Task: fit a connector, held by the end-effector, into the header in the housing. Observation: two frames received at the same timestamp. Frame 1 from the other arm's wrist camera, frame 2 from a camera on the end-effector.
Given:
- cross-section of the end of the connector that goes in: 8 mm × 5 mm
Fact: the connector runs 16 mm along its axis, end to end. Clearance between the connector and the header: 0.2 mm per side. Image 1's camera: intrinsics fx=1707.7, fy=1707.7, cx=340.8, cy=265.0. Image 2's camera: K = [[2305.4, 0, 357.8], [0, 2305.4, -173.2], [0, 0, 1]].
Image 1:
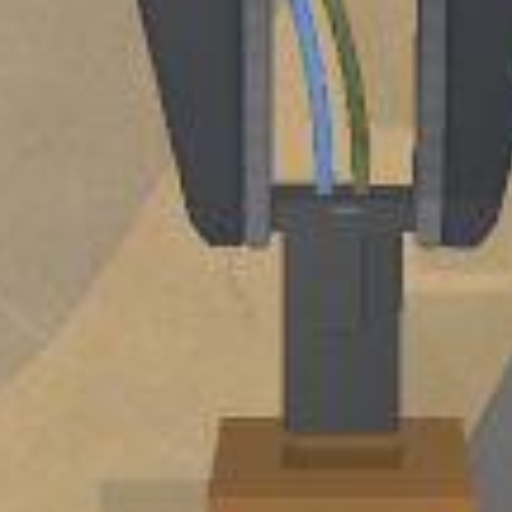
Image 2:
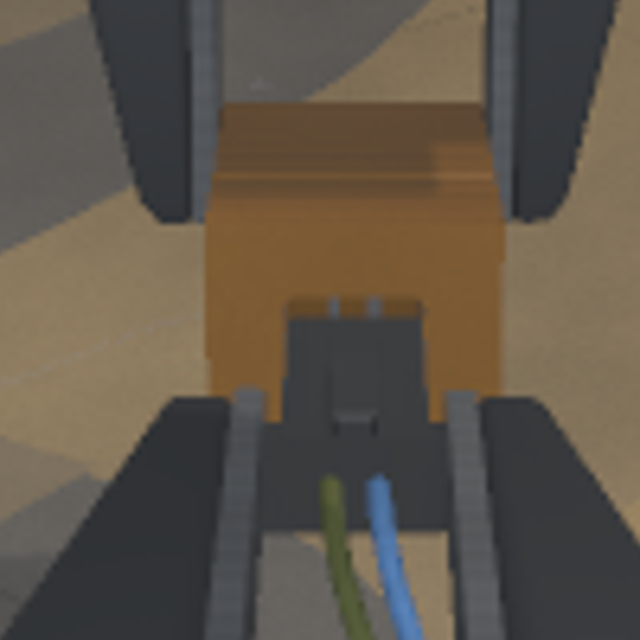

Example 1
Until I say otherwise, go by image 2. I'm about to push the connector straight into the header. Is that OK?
Yes. It's lined up and straight, so slide it straight in.
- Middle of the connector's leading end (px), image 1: [341, 422]
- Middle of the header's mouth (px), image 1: [341, 455]
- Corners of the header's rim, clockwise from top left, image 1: [283, 441], [399, 441], [401, 469], [280, 469]
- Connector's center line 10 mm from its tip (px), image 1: [342, 284]
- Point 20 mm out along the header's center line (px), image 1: [341, 176]
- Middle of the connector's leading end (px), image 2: [354, 355]
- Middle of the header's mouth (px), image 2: [354, 339]
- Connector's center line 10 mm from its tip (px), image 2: [354, 431]
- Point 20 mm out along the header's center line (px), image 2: [357, 498]
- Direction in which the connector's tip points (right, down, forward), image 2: [0.00, -0.19, 0.98]
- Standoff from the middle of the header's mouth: 2.5 mm
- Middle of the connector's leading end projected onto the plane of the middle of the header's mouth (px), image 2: [354, 337]
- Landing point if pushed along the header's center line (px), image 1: [341, 455]
